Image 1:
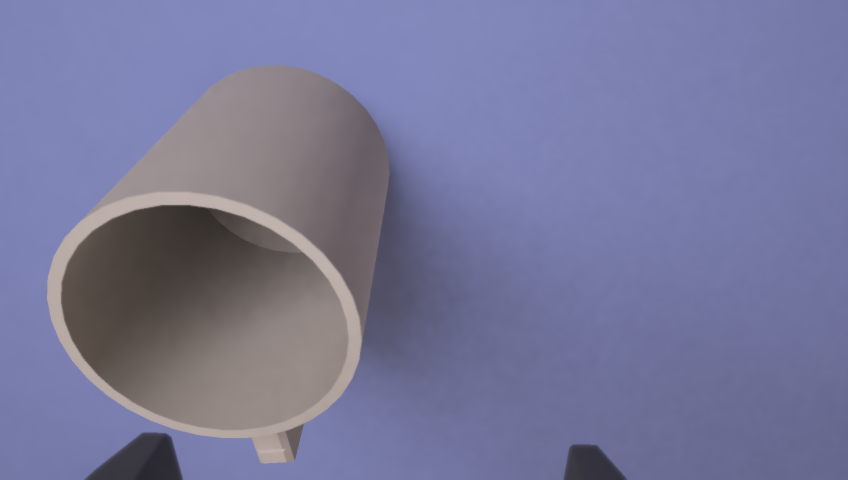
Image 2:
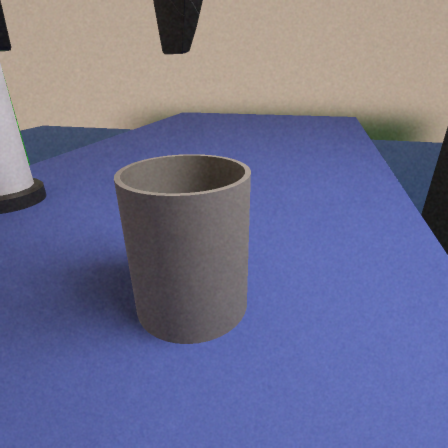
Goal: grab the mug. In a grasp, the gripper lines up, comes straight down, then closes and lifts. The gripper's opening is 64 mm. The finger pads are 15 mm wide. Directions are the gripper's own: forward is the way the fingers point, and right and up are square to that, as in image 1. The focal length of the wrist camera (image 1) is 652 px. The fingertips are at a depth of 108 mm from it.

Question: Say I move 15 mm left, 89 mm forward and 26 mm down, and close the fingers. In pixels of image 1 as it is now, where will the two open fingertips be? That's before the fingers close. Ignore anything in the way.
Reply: (248, 281) and (458, 286)

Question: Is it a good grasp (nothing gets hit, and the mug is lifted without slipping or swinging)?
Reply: Yes

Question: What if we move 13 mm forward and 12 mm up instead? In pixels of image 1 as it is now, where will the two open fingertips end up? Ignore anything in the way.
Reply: (191, 357) and (561, 366)
